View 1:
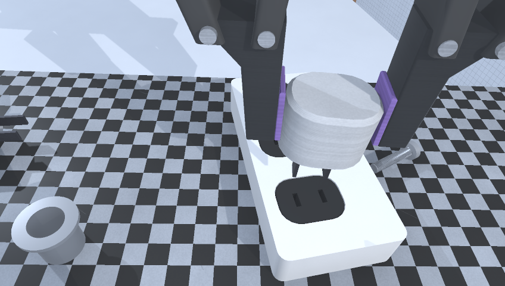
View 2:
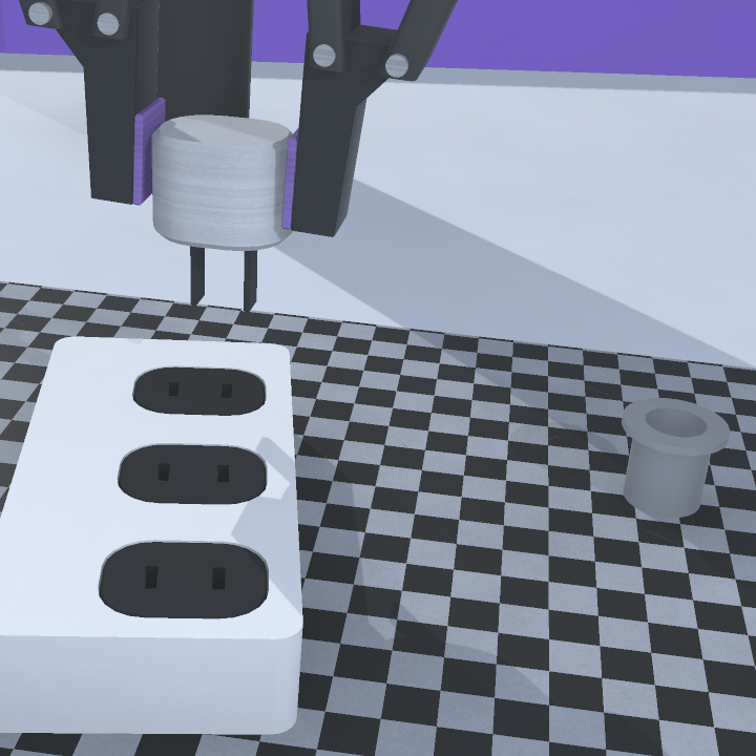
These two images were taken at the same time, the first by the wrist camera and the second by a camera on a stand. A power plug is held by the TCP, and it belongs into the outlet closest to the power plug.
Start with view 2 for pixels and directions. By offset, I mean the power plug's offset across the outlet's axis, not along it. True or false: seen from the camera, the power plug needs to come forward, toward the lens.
True

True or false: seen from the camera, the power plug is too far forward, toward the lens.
False

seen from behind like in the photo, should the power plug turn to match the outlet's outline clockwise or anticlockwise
anticlockwise

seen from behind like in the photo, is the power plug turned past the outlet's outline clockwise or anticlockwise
clockwise

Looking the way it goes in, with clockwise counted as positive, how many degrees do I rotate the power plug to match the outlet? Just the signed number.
-15

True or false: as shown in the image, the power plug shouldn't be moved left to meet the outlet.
False

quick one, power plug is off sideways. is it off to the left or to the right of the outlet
to the right

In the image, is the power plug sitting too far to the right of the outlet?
Yes
